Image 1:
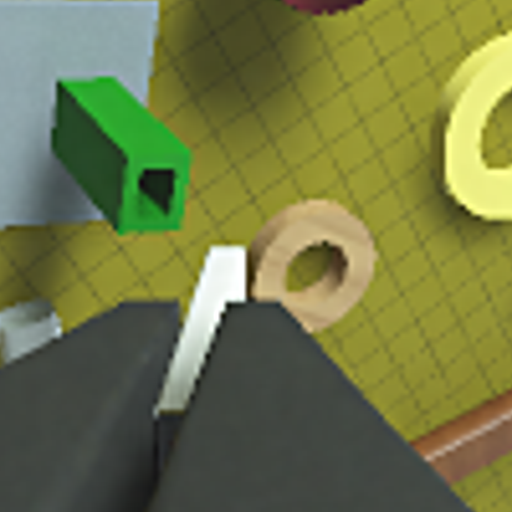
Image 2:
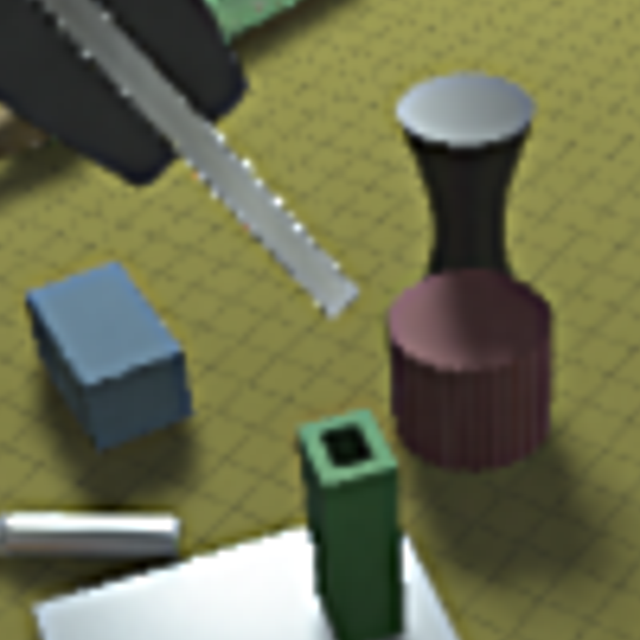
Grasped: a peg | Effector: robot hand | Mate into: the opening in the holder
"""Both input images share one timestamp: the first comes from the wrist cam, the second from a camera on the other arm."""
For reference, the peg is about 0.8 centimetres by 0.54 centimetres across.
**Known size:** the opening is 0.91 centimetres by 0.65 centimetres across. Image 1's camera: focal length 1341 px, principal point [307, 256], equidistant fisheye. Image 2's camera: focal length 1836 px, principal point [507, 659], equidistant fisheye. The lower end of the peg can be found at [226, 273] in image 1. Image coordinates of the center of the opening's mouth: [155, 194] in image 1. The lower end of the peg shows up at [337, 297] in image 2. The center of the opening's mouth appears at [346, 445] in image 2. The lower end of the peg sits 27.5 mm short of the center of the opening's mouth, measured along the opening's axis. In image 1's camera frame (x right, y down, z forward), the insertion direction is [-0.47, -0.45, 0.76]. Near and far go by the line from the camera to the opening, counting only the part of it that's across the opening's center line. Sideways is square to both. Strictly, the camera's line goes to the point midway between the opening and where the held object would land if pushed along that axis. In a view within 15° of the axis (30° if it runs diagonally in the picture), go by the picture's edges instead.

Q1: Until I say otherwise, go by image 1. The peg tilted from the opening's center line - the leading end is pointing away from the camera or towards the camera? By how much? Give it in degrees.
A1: 29° away
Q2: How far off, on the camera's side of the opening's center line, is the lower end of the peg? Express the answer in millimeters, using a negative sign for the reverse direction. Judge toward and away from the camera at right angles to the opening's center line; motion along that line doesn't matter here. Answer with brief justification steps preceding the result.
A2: Image 1: leading end at [226, 273], opening at [155, 194]
Image 2: leading end at [337, 297], opening at [346, 445]
Let g be the gap along the axis, d the offset away from image 1's camera, and s the offset to the right in image 1
s ≈ 0.0 mm
In image 1 it looks 15.7 mm out along the axis: 0.56 g + 0.83 d = 15.7
In image 2 it looks 20.5 mm out along the axis: 0.75 g - 0.34 d + 0.57 s = 20.5
Solving: g = 27.5 mm, d = 0.4 mm
Final answer: -0.4
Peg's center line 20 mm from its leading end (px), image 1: [214, 317]
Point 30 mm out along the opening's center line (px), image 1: [232, 280]
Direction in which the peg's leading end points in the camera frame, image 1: [0.02, -0.27, 0.96]
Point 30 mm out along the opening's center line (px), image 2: [333, 282]
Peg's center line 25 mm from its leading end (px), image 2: [225, 174]
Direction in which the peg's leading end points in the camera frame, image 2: [0.53, 0.54, 0.66]
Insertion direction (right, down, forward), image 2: [0.00, 0.67, 0.75]
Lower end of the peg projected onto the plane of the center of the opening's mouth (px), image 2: [348, 446]
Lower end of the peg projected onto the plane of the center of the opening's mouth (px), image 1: [156, 195]
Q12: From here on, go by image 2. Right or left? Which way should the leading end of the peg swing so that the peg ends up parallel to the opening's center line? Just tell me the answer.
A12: Left
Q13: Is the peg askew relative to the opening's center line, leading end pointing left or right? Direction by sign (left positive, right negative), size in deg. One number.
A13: -32
